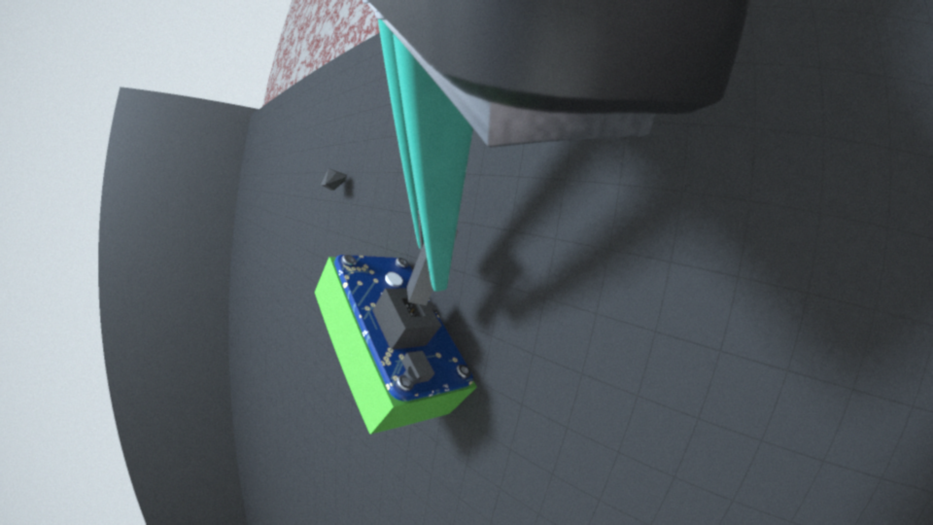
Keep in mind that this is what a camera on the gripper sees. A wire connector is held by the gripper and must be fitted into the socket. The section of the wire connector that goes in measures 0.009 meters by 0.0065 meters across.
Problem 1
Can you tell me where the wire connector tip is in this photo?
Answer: (416, 297)
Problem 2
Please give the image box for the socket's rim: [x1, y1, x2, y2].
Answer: [401, 297, 425, 317]
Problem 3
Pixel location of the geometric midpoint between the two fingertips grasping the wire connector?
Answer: (431, 266)
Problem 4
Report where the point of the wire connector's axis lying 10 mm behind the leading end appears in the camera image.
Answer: (424, 274)
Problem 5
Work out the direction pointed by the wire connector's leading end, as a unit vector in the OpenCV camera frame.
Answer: [-0.37, 0.82, 0.43]
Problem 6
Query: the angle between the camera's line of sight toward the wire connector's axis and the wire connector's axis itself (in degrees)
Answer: 57 degrees
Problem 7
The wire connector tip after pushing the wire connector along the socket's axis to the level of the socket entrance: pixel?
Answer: (409, 307)
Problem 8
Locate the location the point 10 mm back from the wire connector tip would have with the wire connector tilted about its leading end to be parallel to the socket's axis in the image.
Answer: (428, 277)
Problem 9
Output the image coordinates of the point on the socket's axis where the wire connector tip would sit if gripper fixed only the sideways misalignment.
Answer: (420, 296)
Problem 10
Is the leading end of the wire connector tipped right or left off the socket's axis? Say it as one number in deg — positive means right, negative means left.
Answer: +10
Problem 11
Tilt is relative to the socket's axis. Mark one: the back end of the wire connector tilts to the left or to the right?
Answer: left
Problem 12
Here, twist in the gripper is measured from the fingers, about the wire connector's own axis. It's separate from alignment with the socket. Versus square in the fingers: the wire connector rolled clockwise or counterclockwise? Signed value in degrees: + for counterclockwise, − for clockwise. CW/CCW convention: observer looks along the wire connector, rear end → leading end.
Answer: -11
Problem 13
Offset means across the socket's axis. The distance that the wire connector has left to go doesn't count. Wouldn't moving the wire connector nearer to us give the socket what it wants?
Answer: No
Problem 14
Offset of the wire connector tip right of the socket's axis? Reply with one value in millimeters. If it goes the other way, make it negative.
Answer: -1.2
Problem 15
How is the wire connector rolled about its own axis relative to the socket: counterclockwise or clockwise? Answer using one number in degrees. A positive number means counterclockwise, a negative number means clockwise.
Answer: -25
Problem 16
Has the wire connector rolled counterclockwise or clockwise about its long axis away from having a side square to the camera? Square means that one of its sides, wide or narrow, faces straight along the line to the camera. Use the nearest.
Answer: Counterclockwise
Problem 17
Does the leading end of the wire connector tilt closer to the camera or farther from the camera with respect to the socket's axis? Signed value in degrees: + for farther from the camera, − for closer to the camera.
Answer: -4
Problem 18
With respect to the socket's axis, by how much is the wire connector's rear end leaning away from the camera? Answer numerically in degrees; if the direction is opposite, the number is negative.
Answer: +4
